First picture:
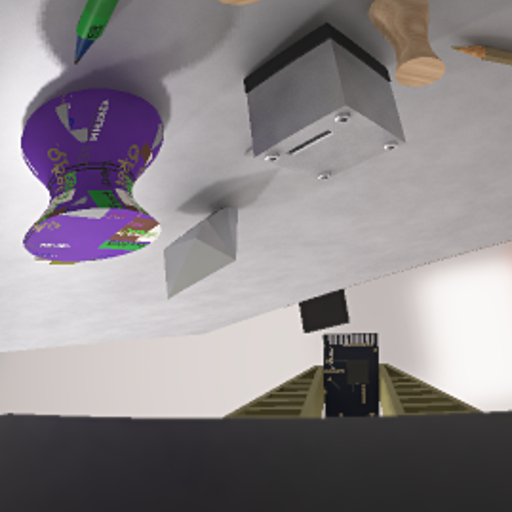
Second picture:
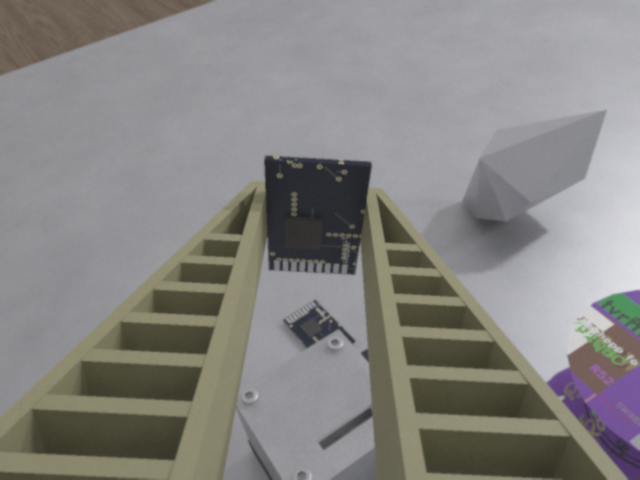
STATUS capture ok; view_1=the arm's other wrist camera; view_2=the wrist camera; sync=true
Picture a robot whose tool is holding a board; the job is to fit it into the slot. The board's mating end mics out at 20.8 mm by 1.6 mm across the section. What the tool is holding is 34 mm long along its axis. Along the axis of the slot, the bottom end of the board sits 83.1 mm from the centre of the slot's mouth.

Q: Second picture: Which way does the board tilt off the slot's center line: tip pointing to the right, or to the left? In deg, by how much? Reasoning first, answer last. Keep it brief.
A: Tip at (312, 270)
30 mm back along its center line: (317, 177)
If it were straight, that would be at (295, 170)
The difference has a component of 20.2 px to the right
At about 4.99 px/mm, that's 20.2 / 4.99 = 4.0 mm
Its back end leans asin(4.0 / 30) = 8° that way, so its tip points to the left
So: 8 degrees left
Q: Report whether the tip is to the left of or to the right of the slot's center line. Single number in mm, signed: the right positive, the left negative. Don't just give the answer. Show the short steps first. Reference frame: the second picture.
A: Tip at (312, 270), slot at (347, 427)
Gap along the axis ≈ 83.1 mm
Pushed straight in, it lands at (338, 432)
Its miss has a component of 9.2 px to the left
Scale that way ≈ 2.88 px/mm
Offset = 9.2 / 2.88 = 3.2 mm
So: -3.2
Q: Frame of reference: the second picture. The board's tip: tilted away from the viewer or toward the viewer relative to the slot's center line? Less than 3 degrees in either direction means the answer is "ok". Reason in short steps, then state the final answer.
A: Tip at (312, 270)
30 mm back along its center line: (317, 177)
If it were straight, that would be at (295, 170)
The difference has a component of 8.7 px toward the viewer
At about 3.02 px/mm, that's 8.7 / 3.02 = 2.9 mm
Its back end leans asin(2.9 / 30) = 6° that way, so its tip points away from the viewer
So: away
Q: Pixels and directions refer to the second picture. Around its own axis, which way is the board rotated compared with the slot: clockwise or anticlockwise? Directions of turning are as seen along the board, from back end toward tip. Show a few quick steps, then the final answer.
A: Across its tip, its midline runs from (268, 268) to (355, 272)
Matched to the slot, that would run from (274, 288) to (347, 253)
So it's rolled about 36° clockwise
So: clockwise
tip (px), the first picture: (350, 333)
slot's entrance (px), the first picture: (309, 143)
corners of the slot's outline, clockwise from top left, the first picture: (287, 153), (327, 131), (332, 133), (292, 155)
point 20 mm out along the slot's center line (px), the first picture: (316, 184)
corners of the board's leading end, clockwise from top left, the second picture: (269, 265), (355, 270), (355, 275), (268, 270)
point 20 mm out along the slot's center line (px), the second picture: (342, 397)
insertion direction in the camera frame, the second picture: [0.10, 0.71, 0.70]
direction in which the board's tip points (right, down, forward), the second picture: [-0.05, 0.65, 0.76]
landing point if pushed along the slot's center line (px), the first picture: (315, 140)
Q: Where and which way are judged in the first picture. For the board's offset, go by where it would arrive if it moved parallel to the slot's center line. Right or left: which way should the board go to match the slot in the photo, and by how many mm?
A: Left, 3.0 mm
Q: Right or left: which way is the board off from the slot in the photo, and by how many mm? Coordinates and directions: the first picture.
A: Right, 3.0 mm
